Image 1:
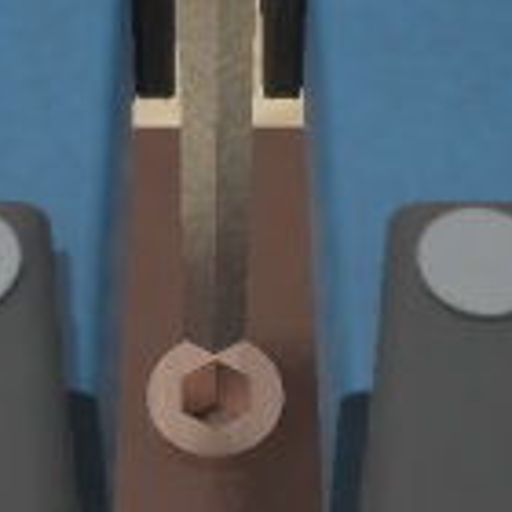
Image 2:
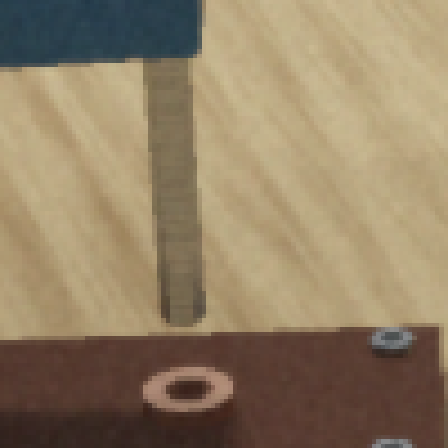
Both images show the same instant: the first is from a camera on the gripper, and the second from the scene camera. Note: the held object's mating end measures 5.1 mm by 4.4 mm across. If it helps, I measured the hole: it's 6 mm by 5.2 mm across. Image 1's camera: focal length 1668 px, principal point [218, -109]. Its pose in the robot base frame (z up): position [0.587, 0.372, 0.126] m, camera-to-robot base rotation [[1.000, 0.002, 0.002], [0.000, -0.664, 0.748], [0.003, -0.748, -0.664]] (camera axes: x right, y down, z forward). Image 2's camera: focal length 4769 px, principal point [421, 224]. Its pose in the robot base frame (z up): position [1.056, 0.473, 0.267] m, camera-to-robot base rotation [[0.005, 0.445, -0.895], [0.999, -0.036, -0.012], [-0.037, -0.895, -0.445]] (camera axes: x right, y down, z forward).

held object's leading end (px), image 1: [214, 326]
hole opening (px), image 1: [215, 393]
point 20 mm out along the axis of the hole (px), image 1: [215, 231]
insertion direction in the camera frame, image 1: [0.00, 0.75, 0.66]
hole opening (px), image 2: [188, 389]
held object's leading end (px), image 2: [183, 318]
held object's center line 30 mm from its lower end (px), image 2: [167, 73]
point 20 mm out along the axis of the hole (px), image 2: [177, 228]
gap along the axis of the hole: 9 mm
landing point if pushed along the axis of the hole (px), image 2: [188, 388]
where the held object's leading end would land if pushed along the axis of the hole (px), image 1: [214, 393]

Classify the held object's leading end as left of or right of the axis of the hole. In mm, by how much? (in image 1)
0 mm

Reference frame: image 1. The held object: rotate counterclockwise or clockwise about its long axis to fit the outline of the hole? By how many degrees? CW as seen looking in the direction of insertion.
0°
